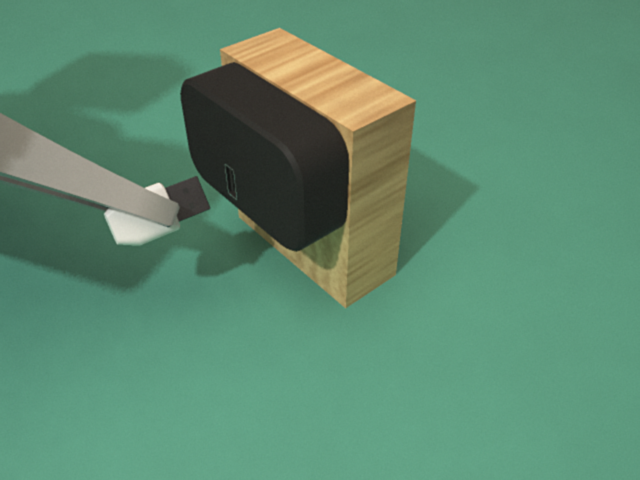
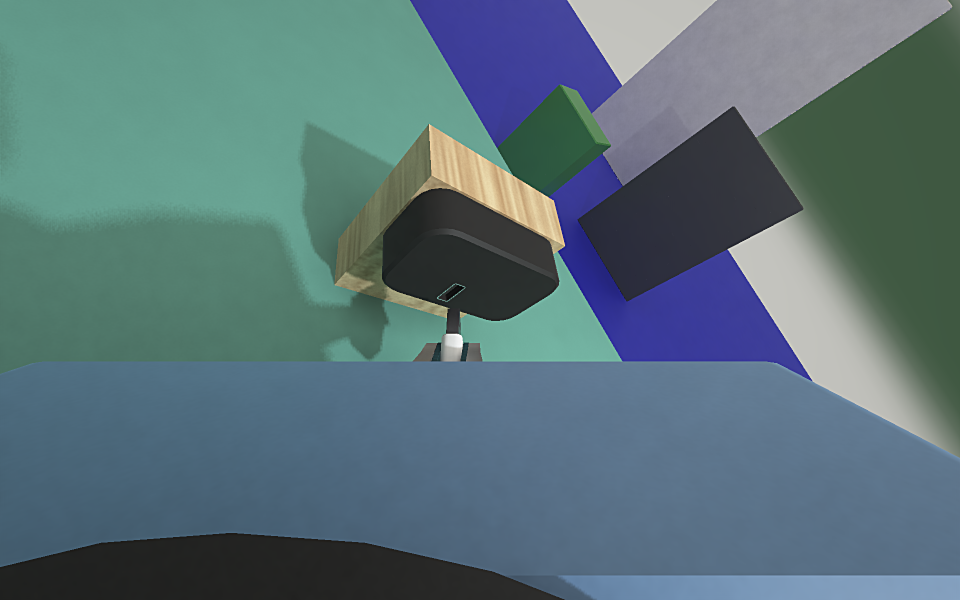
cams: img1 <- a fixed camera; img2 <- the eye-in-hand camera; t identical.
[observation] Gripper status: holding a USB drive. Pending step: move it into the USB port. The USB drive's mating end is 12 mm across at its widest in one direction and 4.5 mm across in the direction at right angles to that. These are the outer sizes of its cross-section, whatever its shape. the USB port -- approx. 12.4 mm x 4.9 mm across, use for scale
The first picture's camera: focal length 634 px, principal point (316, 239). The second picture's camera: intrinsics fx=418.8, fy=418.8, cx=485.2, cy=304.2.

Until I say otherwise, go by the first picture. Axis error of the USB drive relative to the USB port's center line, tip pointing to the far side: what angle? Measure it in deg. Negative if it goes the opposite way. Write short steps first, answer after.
If it were straight, the USB drive would be seen about 69° from end-on
It's seen about 75° from end-on
Its rear end leans 75 - 69 = 6° to the far side, so its tip points to the near side
=> -6
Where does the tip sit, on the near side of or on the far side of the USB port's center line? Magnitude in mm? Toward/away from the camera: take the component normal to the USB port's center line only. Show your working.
The first picture: tip at (202, 192), USB port at (231, 182)
The second picture: tip at (454, 316), USB port at (450, 292)
Let g be the gap along the axis, d the offset away from the first picture's camera, and s the offset downward in the first picture
s ≈ -0.9 mm
In the first picture it looks 10.2 mm out along the axis: 0.91 g + 0.41 d = 10.2
In the second picture it looks 0.7 mm across the axis (right is positive): -1.0 d + 0.05 s = 0.7
Solving: g = 11.5 mm, d = -0.7 mm
=> near side, 0.7 mm
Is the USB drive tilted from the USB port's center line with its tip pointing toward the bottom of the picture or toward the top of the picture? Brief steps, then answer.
Tip at (202, 192)
30 mm back along its center line: (117, 226)
If it were straight, that would be at (121, 231)
The difference has a component of 6.5 px toward the top of the picture
At about 3.19 px/mm, that's 6.5 / 3.19 = 2.0 mm
Its rear end leans asin(2.0 / 30) = 4° that way, so its tip points toward the bottom of the picture
=> down
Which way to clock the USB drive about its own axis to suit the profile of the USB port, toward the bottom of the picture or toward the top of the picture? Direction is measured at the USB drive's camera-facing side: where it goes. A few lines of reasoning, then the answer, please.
Across its tip, its midline runs from (195, 176) to (209, 209)
Matched to the USB port, that would run from (200, 178) to (205, 206)
So it's rolled about 40° toward the top of the picture
=> down
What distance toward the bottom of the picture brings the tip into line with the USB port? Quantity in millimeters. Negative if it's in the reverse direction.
0.9
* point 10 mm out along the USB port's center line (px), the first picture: (206, 193)
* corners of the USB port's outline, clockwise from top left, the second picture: (437, 298), (455, 283), (465, 287), (446, 301)
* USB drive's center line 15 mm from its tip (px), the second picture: (452, 350)
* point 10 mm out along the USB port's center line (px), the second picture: (452, 314)
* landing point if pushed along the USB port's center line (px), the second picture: (452, 291)
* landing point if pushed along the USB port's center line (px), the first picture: (230, 179)
